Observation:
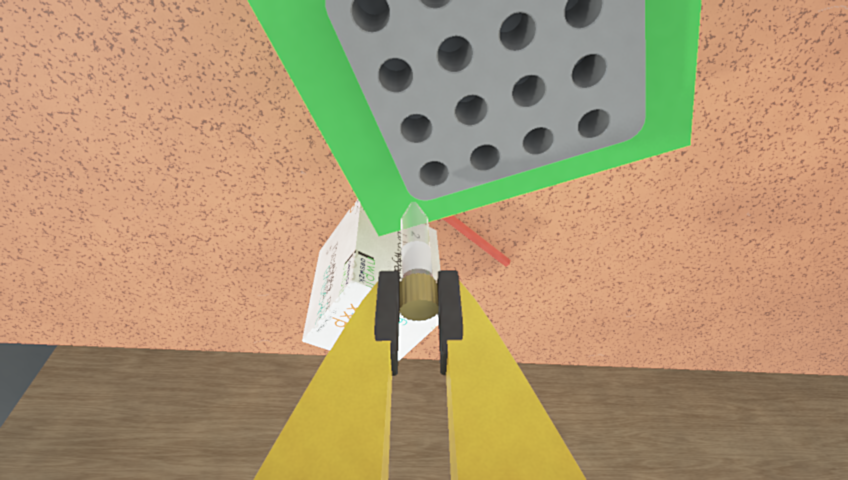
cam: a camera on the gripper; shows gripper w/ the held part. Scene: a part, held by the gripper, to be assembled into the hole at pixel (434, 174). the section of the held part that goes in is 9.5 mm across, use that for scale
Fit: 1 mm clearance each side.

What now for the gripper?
Tilt the part's back end 6° closer to the camera, pivoting on its tip. Move the part 8.6 mm right and 1.8 mm closer to the camera. Then slide it straight in.
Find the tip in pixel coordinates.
[413, 204]
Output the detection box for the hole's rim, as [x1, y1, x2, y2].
[419, 161, 448, 186]
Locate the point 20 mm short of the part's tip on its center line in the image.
[415, 245]
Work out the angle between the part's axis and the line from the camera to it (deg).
44
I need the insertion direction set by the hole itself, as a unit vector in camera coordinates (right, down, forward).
[-0.05, -0.65, 0.76]
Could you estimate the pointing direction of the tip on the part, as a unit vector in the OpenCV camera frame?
[-0.06, -0.73, 0.68]
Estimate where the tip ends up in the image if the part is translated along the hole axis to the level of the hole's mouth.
[412, 179]
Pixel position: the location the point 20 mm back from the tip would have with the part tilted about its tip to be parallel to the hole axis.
[415, 240]
